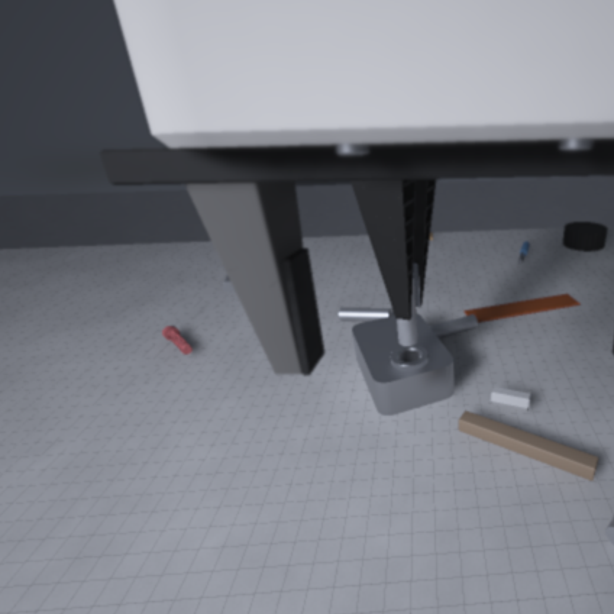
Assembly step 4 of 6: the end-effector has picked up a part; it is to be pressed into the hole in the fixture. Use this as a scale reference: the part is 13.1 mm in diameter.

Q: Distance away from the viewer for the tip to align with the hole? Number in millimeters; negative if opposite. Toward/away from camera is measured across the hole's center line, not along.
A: 0.0
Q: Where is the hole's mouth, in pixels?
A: [409, 354]
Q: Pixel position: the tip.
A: [408, 340]
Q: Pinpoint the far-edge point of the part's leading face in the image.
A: [408, 335]
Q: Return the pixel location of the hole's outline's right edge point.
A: [420, 353]
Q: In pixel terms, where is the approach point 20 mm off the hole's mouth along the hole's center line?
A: [407, 330]
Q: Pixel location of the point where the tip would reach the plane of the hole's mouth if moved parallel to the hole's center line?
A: [409, 354]
